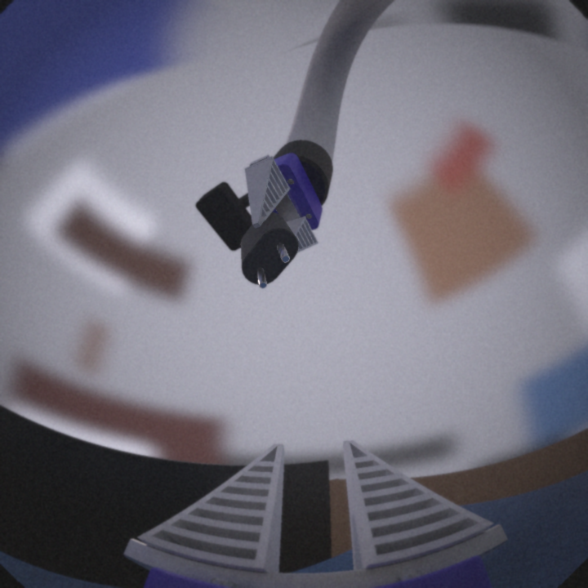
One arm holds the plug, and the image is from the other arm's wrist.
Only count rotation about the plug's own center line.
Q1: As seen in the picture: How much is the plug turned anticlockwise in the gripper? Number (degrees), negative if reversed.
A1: 21

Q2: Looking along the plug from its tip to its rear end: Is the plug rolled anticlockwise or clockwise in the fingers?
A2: anticlockwise

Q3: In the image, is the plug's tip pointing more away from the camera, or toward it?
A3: toward

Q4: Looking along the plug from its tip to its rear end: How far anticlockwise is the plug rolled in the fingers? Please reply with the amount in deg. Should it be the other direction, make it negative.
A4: 21

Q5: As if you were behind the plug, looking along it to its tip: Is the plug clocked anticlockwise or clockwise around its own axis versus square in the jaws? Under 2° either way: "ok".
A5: clockwise
